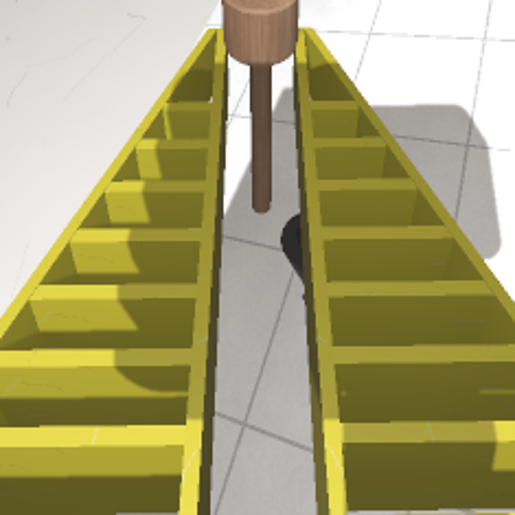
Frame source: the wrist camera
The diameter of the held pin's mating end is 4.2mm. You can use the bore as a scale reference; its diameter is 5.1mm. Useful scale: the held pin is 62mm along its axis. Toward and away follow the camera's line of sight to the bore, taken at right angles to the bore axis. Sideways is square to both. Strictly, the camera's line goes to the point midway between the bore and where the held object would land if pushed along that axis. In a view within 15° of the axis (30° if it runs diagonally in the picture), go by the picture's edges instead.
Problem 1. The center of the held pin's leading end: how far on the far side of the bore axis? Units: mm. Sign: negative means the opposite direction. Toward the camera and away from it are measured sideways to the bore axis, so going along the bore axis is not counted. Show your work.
Tip at (261, 206), bore at (304, 236)
Gap along the axis ≈ 29.7 mm
Pushed straight in, it lands at (297, 263)
Its miss has a component of 17.2 px to the near side
Scale that way ≈ 3.97 px/mm
Offset = 17.2 / 3.97 = 4.3 mm
=> -4.3
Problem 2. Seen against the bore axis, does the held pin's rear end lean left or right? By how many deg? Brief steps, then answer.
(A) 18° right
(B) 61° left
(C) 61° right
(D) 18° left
Tip at (261, 206)
50 mm back along its center line: (260, 36)
If it were straight, that would be at (177, 69)
The difference has a component of 88.7 px right
At about 5.77 px/mm, that's 88.7 / 5.77 = 15.4 mm
Its rear end leans asin(15.4 / 50) = 18° that way, so its tip points left
=> A
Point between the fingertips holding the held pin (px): (260, 55)
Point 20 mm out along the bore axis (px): (283, 198)
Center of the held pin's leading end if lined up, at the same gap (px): (271, 177)
